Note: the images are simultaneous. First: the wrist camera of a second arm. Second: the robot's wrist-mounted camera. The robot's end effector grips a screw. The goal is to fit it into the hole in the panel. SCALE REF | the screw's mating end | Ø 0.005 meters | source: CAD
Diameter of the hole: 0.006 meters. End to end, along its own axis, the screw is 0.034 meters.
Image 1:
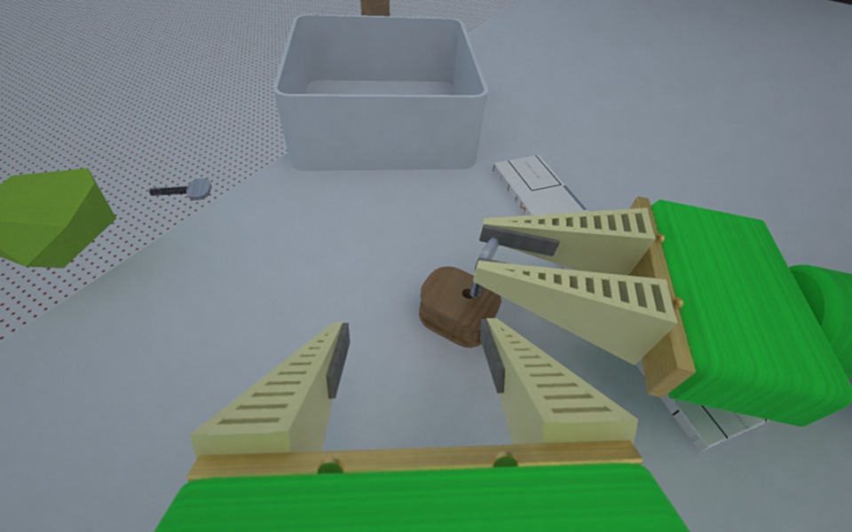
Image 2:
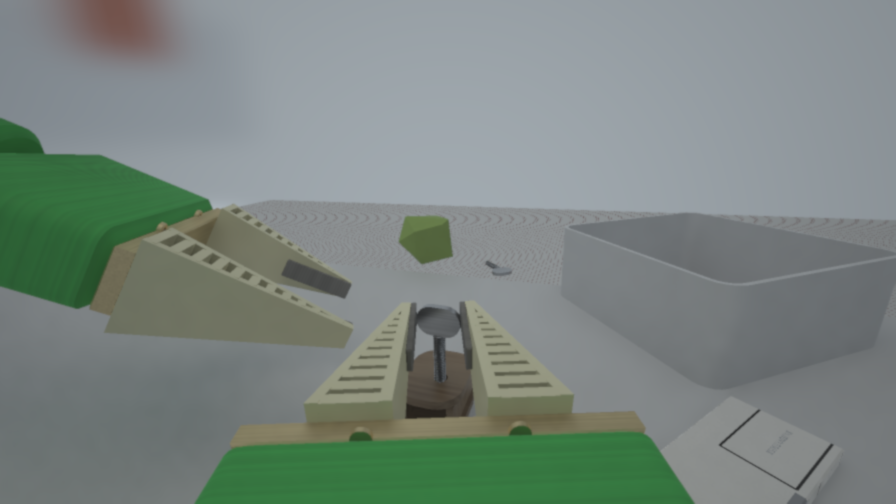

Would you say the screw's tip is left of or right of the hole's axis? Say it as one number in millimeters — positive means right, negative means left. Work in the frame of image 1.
3.0
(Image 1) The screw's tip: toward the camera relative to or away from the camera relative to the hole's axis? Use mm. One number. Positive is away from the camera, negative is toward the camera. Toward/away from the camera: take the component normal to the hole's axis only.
-0.2
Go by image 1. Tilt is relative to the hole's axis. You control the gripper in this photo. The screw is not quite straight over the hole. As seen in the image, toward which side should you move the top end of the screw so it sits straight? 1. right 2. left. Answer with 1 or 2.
2
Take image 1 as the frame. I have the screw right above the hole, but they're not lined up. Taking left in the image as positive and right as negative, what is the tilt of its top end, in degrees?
-3°
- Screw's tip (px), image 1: [474, 293]
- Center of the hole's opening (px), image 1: [468, 293]
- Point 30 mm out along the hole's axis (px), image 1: [477, 250]
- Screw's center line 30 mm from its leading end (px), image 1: [489, 250]
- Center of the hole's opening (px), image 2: [441, 377]
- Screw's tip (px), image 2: [440, 379]
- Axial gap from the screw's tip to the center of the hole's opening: 1.4 mm
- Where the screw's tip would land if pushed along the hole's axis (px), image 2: [440, 381]
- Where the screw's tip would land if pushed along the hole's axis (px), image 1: [474, 295]
